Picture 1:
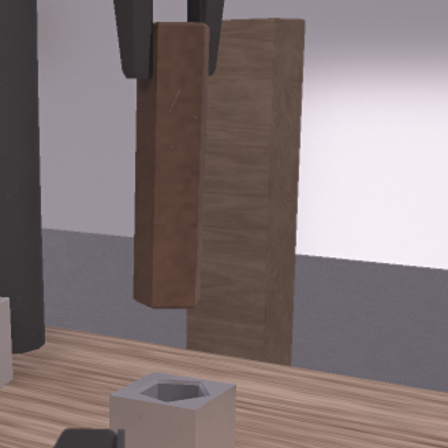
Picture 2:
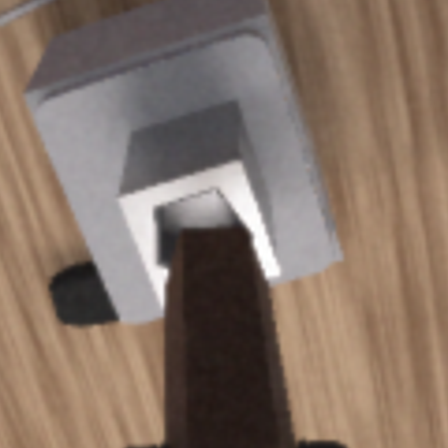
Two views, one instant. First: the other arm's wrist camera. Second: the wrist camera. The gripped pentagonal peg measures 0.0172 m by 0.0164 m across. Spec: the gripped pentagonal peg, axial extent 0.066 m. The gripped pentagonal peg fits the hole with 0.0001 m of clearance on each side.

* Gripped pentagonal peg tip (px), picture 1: (168, 303)
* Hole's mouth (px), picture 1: (173, 389)
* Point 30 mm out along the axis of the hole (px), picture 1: (173, 271)
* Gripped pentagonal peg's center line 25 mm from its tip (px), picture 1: (171, 202)
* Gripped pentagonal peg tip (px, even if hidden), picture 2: (215, 265)
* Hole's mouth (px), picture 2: (200, 236)
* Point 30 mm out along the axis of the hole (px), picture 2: (198, 317)
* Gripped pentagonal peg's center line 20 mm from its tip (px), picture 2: (220, 325)
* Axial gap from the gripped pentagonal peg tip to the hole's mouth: 21 mm
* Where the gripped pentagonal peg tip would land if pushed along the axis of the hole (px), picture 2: (215, 212)
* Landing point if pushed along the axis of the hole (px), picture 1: (168, 383)
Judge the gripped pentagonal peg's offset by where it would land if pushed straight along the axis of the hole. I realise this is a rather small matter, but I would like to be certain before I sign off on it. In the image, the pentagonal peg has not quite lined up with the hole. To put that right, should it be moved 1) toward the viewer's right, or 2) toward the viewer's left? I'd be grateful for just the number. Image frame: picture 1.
1
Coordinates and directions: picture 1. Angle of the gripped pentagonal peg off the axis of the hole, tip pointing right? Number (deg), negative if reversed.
-1
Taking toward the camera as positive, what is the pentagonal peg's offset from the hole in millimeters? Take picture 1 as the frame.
-5 mm
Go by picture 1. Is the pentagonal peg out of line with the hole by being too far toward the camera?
No
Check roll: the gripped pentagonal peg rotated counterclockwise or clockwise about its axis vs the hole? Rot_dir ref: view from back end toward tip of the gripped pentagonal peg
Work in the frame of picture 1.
Clockwise
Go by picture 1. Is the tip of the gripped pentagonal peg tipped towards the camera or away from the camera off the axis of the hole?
Towards
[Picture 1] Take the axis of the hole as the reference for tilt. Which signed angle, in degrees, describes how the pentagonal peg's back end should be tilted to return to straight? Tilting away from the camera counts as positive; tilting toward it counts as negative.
-2°
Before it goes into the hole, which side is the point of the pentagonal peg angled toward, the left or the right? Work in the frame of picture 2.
It's angled toward the left.
